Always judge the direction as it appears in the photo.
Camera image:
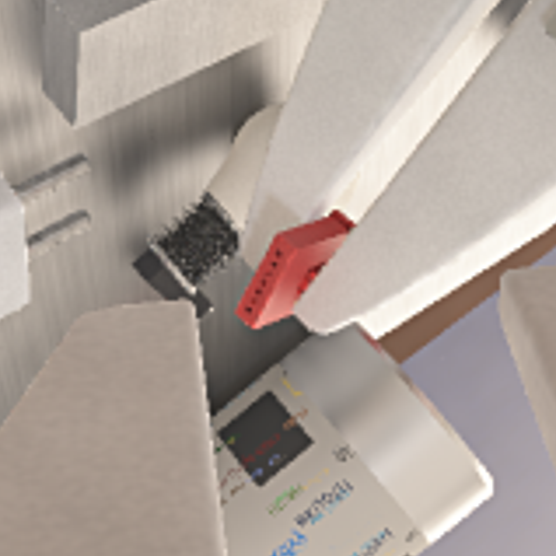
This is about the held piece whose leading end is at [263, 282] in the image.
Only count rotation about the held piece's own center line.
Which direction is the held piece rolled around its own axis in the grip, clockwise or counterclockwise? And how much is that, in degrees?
Counterclockwise, 6°
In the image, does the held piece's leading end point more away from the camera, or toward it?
Toward
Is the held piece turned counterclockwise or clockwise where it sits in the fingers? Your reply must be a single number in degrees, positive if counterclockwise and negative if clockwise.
6
